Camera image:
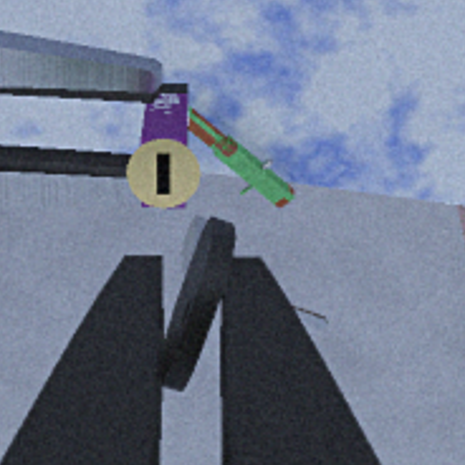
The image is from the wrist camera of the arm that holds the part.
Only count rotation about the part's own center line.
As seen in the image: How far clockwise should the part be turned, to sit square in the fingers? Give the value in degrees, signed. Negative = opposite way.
-19
